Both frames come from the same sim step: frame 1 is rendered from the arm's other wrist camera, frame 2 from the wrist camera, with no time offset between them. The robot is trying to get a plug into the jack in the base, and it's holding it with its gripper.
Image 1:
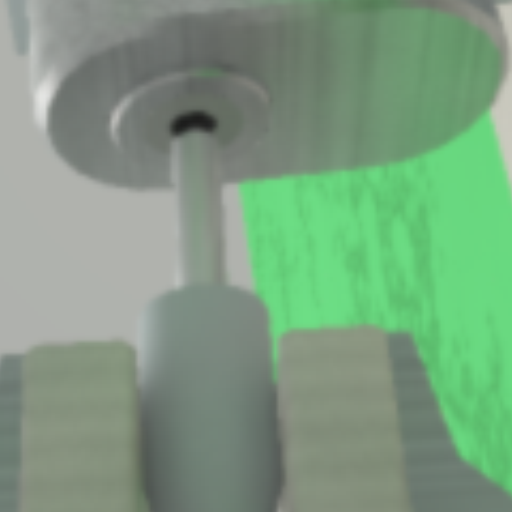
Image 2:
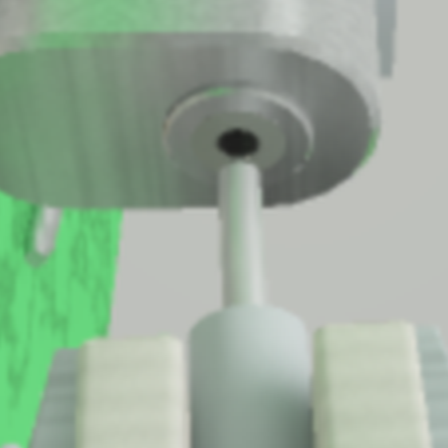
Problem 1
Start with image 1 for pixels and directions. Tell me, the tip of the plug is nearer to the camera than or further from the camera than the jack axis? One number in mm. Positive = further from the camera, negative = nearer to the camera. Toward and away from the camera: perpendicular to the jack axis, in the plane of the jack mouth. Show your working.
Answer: Image 1: leading end at (195, 140), jack at (193, 125)
Image 2: leading end at (238, 170), jack at (238, 143)
Let g be the gap along the axis, d the offset away from image 1's camera, and s the offset to the right in image 1
s ≈ 0.0 mm
In image 1 it looks 1.3 mm out along the axis: 0.8 g + 0.6 d = 1.3
In image 2 it looks 2.6 mm out along the axis: 0.75 g - 0.66 d + 0.07 s = 2.6
Solving: g = 2.5 mm, d = -1.1 mm
Answer: -1.1
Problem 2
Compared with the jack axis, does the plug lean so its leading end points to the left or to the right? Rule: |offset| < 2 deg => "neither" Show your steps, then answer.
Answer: Leading end at (195, 140)
30 mm back along its center line: (212, 461)
If it were straight, that would be at (240, 466)
The difference has a component of 26.7 px to the left
At about 13.64 px/mm, that's 26.7 / 13.64 = 2.0 mm
Its back end leans asin(2.0 / 30) = 4° that way, so its leading end points to the right
Answer: right
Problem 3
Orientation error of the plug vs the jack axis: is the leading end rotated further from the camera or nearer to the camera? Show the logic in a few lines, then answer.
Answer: If it were straight, the plug would be seen about 54° from end-on
It's seen about 51° from end-on
Its back end leans 54 - 51 = 3° nearer to the camera, so its leading end points further from the camera
Answer: further
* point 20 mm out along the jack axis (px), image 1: (220, 325)
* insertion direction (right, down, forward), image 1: [-0.14, -0.76, 0.63]
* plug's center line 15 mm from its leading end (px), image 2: (245, 307)
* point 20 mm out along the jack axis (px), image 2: (231, 320)
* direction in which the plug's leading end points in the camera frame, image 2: [-0.07, -0.74, 0.67]
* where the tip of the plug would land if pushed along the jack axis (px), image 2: (238, 151)
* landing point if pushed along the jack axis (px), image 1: (192, 118)
